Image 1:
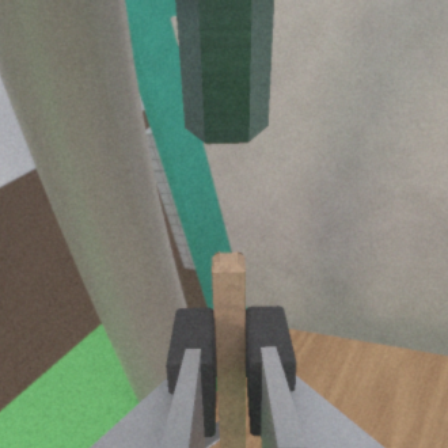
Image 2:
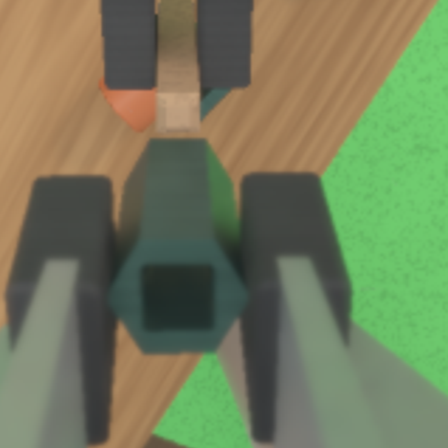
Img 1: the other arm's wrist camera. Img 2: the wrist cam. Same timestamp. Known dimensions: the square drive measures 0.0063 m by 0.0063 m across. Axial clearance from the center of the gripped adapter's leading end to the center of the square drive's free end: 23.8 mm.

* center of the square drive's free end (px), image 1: [228, 257]
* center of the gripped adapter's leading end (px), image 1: [226, 128]
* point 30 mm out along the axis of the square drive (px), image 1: [224, 83]
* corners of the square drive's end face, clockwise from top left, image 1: [215, 251], [241, 250], [242, 263], [214, 264]
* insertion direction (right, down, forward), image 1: [0.03, 0.81, 0.58]
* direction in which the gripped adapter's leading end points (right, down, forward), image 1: [0.03, 0.71, 0.70]
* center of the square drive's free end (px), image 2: [178, 117]
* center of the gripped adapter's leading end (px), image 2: [178, 182]
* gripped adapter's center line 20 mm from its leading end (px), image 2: [177, 247]
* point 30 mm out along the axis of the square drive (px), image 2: [180, 223]
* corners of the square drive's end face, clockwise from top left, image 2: [159, 100], [196, 100], [196, 133], [160, 133]
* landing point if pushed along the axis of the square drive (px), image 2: [176, 103]
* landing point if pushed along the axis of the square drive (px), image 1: [229, 262]
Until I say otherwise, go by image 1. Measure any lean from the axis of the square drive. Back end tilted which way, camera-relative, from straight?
Toward the camera.
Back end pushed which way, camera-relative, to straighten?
Away from the camera.
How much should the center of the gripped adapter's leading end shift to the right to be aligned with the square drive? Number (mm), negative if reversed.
-0.2
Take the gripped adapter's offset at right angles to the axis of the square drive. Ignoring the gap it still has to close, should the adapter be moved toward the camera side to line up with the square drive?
No
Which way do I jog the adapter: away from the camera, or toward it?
away
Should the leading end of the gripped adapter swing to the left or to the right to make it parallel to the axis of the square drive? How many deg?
1 degree right
